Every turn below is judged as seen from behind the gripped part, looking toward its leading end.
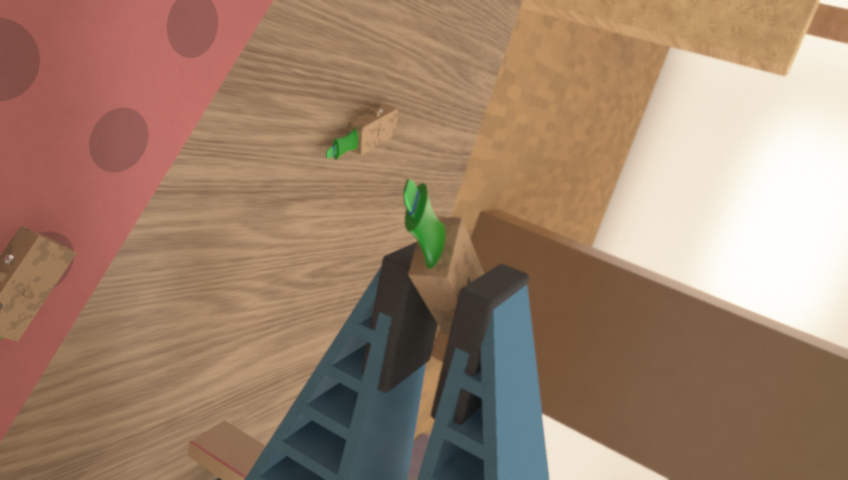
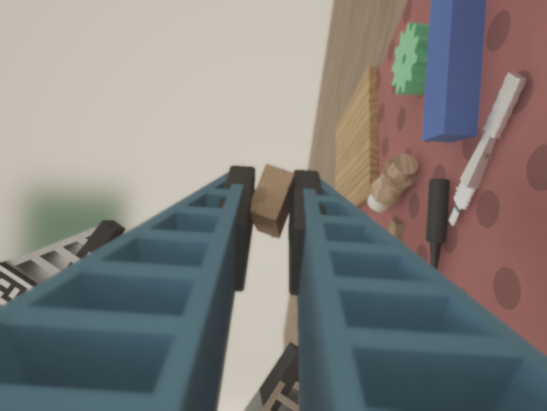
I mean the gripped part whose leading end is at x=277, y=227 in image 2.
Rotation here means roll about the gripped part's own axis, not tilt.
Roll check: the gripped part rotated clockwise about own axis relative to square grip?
yes

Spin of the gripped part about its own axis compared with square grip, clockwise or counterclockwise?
clockwise
